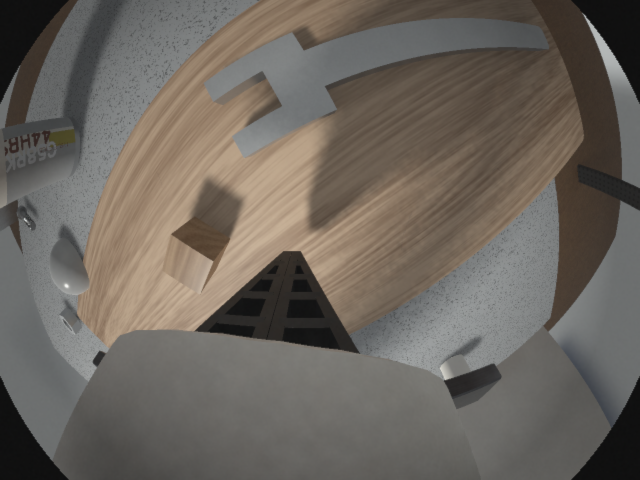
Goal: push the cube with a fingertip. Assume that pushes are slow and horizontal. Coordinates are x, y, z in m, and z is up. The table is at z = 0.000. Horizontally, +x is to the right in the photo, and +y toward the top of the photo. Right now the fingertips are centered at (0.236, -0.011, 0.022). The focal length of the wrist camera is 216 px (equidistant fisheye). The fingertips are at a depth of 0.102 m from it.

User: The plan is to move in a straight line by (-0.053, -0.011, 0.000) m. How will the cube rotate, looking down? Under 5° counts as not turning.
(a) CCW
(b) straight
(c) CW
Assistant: c

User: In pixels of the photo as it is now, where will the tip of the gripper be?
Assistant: (200, 283)

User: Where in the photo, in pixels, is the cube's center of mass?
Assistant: (196, 254)
